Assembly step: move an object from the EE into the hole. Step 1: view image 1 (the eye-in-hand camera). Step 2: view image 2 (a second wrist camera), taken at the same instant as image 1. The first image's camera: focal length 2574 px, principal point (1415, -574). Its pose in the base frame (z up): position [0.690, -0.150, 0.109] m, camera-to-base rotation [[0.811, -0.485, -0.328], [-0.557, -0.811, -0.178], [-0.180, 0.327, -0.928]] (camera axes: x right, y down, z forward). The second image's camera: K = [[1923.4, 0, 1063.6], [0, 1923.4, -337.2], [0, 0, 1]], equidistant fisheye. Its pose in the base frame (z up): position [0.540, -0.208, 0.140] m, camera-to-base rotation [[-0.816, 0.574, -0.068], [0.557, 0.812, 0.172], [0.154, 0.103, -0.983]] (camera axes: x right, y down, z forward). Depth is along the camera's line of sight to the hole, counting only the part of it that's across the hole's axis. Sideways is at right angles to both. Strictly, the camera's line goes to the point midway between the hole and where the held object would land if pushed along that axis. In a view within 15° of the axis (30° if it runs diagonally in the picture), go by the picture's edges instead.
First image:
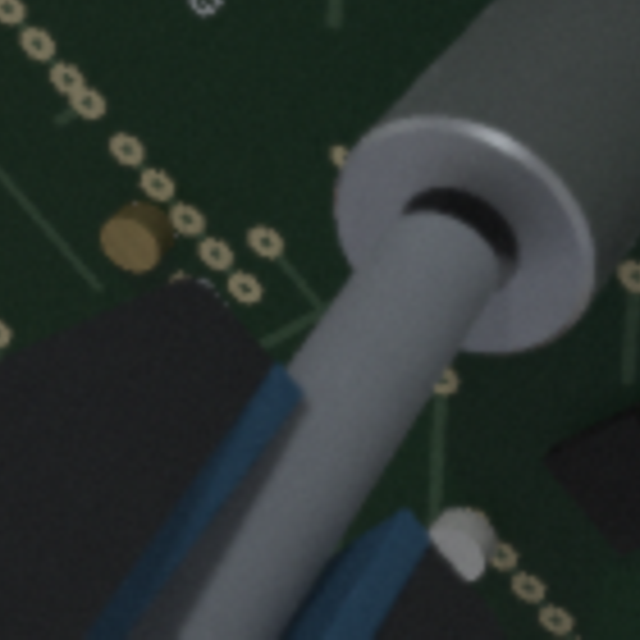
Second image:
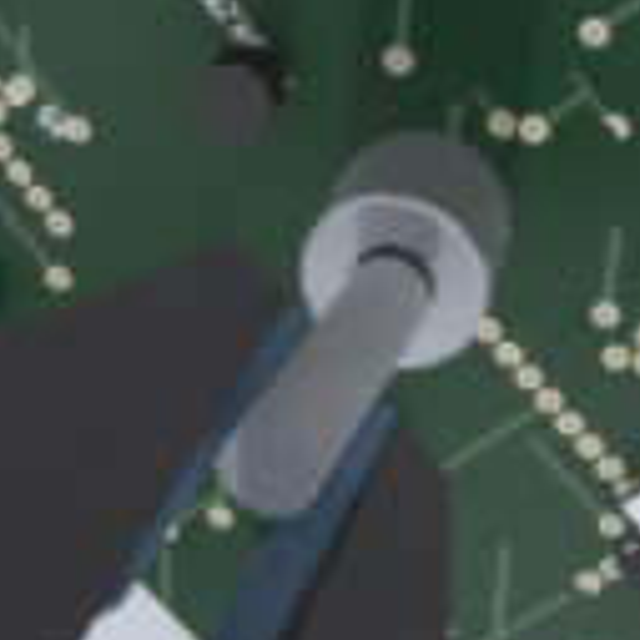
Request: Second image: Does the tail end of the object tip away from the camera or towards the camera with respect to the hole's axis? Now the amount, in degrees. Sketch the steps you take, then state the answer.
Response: If it were straight, the object would be seen about 27° from end-on
It's seen about 26° from end-on
Its tail end leans 27 - 26 = 1° towards the camera, so its tip points away from the camera
Final answer: 1 degree towards
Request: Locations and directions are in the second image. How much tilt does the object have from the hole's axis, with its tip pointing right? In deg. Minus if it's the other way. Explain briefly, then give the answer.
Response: Tip at (389, 296)
20 mm back along its center line: (307, 414)
If it were straight, that would be at (333, 432)
The difference has a component of 30.8 px left
At about 16.88 px/mm, that's 30.8 / 16.88 = 1.8 mm
Its tail end leans asin(1.8 / 20) = 5° that way, so its tip points right
Final answer: +5
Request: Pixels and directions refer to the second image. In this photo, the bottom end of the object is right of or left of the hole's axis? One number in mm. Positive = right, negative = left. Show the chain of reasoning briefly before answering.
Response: Tip at (389, 296), hole at (392, 285)
Gap along the axis ≈ 1.7 mm
Pushed straight in, it lands at (393, 286)
Its miss has a component of 1.4 px right
Scale that way ≈ 14.37 px/mm
Offset = 1.4 / 14.37 = 0.1 mm
Final answer: +0.1
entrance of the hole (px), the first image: (459, 242)
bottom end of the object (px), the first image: (438, 263)
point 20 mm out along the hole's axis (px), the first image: (197, 552)
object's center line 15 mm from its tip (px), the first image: (273, 511)
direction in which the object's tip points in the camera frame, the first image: [0.11, -0.39, 0.92]
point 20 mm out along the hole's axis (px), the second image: (337, 418)
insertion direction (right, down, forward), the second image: [-0.15, -0.10, 0.98]
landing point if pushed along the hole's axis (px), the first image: (457, 240)
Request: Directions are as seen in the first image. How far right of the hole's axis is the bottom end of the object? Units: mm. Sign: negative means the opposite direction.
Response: -0.1
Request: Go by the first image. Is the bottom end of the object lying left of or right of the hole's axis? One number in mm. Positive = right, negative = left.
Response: -0.1
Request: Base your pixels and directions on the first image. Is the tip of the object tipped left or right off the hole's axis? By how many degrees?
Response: 5 degrees left
